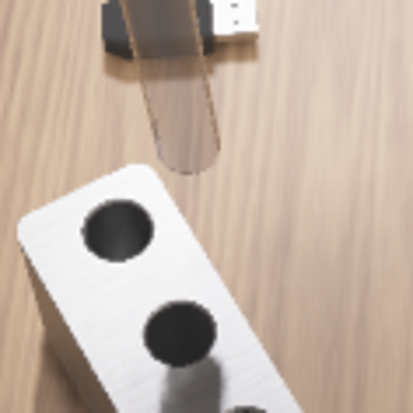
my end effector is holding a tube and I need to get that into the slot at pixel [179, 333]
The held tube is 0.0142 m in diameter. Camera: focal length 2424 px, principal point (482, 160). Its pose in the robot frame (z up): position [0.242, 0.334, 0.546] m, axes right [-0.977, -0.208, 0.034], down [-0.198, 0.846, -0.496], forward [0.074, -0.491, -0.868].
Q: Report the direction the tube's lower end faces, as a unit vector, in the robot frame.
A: [-0.04, 0.00, -1.00]
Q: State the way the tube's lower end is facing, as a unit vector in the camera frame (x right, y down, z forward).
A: [0.00, 0.50, 0.87]
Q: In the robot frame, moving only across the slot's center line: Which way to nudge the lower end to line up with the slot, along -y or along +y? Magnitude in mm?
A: +y, 24.9 mm
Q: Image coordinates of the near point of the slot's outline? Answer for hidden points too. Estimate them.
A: (184, 363)
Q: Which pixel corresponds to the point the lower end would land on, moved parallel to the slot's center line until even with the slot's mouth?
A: (202, 239)
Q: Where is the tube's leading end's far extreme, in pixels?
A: (185, 124)
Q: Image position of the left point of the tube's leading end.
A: (160, 154)
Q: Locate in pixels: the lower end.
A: (189, 149)
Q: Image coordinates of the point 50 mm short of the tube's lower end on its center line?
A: (162, 25)
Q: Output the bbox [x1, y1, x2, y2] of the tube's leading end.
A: [160, 124, 217, 173]
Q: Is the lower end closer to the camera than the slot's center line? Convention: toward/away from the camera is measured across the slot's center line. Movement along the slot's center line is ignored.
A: No
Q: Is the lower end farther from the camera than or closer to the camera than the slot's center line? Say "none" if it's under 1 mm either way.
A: Farther
